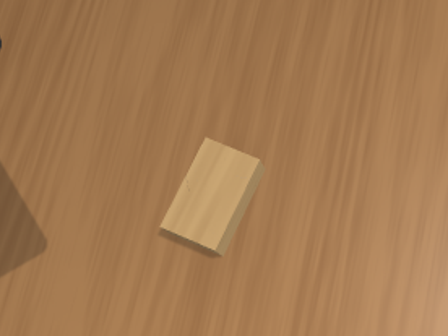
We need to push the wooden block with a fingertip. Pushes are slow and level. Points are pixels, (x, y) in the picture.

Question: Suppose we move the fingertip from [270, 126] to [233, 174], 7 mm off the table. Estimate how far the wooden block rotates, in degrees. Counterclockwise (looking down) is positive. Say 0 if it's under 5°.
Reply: 0

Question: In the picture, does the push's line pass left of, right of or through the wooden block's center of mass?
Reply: Through it

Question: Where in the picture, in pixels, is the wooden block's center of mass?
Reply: [214, 197]
